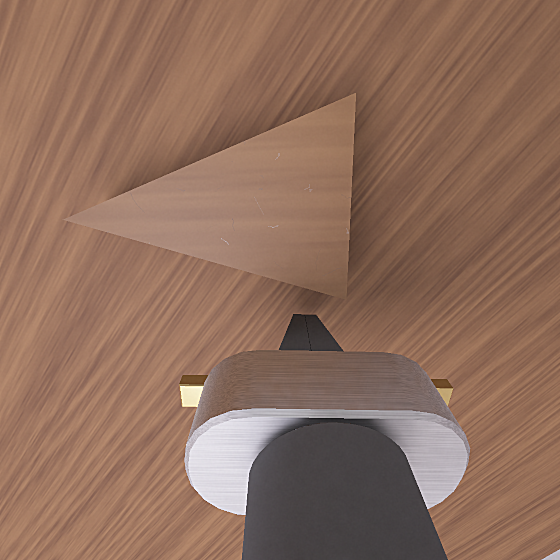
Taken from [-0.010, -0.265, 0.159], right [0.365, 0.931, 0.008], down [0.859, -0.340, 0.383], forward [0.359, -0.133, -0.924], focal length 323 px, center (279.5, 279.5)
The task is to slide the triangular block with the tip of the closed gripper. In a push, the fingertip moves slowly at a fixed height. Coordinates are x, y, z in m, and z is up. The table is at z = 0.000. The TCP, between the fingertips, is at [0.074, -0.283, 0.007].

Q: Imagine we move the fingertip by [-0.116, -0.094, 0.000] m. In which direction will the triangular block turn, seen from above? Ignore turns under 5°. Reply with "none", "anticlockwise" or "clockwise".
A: none

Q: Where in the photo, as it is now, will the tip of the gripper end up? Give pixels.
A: [17, 174]

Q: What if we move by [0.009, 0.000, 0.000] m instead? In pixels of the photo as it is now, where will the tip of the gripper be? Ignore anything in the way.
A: [310, 331]

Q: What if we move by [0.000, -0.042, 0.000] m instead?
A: [232, 342]

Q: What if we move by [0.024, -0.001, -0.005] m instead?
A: [316, 347]
